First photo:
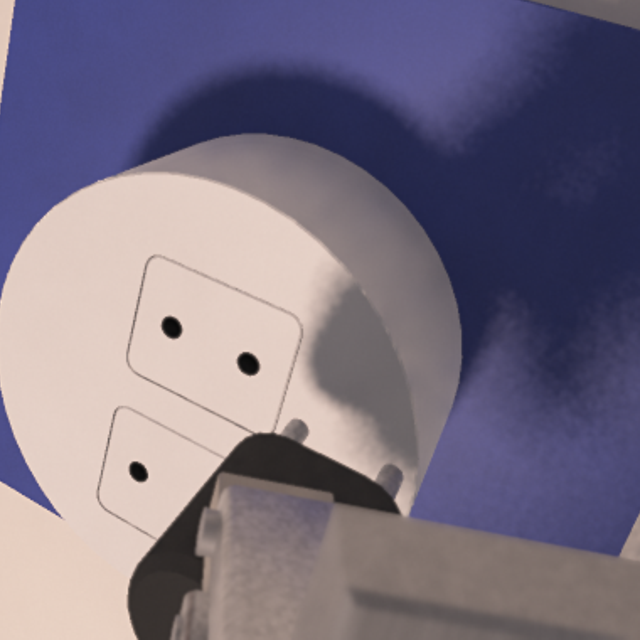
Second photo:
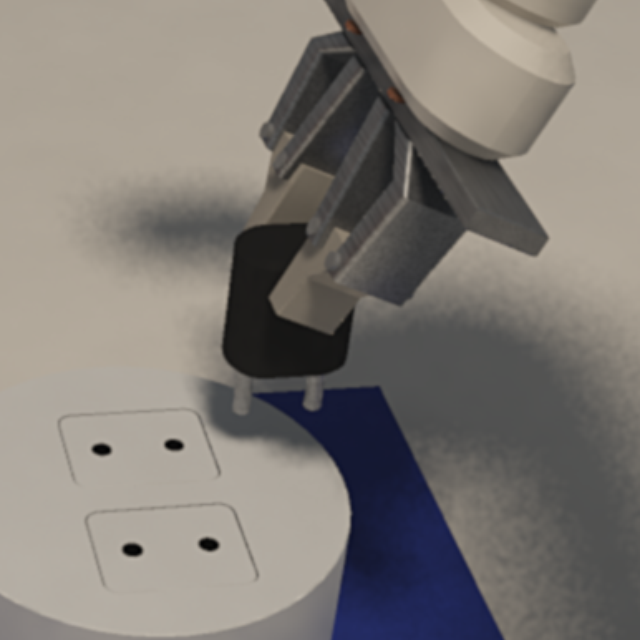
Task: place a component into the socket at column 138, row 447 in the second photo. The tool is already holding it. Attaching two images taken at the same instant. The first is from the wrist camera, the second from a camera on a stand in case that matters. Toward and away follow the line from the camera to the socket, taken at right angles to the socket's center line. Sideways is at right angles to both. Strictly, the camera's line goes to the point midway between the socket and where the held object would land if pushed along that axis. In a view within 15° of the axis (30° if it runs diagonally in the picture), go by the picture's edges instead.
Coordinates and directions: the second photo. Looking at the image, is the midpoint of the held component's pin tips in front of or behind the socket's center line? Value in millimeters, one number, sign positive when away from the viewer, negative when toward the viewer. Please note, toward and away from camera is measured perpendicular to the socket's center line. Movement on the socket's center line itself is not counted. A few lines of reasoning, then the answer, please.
The second photo: tip at (276, 409), socket at (138, 447)
The first photo: tip at (344, 450), socket at (209, 345)
Let g be the gap along the axis, d the offset away from the second photo's camera, and s the offset to the right in the second photo
s ≈ 34.1 mm
In the second photo it looks 13.4 mm out along the axis: 0.79 g + 0.61 d - 0.02 s = 13.4
In the first photo it looks -6.9 mm out along the axis: 0.6 g - 0.78 d - 0.17 s = -6.9
Solving: g = 10.5 mm, d = 9.5 mm
Final answer: 9.5

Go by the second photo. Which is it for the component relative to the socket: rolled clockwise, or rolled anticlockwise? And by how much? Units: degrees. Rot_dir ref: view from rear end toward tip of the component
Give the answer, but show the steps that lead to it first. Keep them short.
Across its tip, its midline runs from (232, 411) to (319, 406)
Matched to the socket, that would run from (232, 411) to (319, 406)
So it's rolled about 0°
Final answer: 0 degrees

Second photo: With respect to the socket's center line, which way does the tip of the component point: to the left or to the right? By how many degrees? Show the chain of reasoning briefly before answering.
Tip at (276, 409)
50 mm back along its center line: (299, 244)
If it were straight, that would be at (299, 244)
The difference has a component of 0.0 px to the right
At about 4.07 px/mm, that's 0.0 / 4.07 = 0.0 mm
Its rear end leans asin(0.0 / 50) = 0° that way
Final answer: 0 degrees

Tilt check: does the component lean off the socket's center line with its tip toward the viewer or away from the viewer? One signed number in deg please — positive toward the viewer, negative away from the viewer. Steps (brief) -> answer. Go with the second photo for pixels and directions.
If it were straight, the component would be seen about 54° from end-on
It's seen about 54° from end-on
Its rear end leans 54 - 54 = 0°
Final answer: 0

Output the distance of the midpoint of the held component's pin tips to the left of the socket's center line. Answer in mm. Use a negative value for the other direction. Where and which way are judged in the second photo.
-34.1

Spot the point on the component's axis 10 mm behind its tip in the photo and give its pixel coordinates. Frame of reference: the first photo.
(327, 479)

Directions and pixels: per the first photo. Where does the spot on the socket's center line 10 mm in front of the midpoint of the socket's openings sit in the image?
(186, 365)

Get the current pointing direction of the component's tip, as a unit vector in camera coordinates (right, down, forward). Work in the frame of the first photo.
[0.41, -0.19, 0.89]

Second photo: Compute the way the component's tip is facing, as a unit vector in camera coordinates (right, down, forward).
[-0.08, 0.86, 0.51]

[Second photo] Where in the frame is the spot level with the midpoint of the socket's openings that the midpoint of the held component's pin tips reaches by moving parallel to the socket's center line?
(271, 441)

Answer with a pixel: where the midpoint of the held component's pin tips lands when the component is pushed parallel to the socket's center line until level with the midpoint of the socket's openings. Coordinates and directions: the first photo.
(361, 422)
